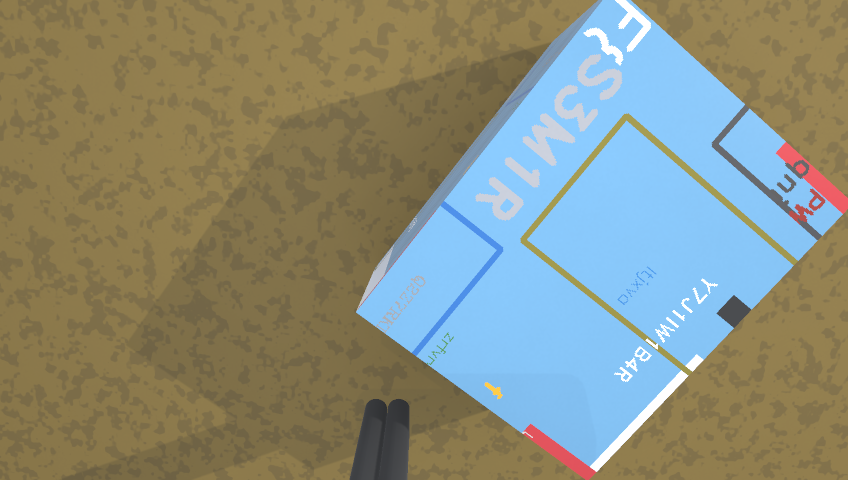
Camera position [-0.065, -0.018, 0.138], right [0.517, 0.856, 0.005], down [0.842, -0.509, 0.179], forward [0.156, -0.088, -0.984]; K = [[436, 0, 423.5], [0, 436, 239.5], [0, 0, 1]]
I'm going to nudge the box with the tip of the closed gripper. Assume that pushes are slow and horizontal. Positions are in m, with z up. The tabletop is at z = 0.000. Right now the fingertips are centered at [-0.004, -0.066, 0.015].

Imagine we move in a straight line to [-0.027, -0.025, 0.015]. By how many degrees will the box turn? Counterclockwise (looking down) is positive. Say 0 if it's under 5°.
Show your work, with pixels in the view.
The push goes from [387, 415] to [468, 288].
In the view, it goes mostly up.
The center of mass is at [568, 241]. Projected to the push's height, it's at [561, 237].
The push's line passes left of the center of mass.
Pushing up, left of the center of mass, turns it clockwise.
Answer: -8

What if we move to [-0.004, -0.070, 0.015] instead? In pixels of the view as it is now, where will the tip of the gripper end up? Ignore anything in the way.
[377, 421]
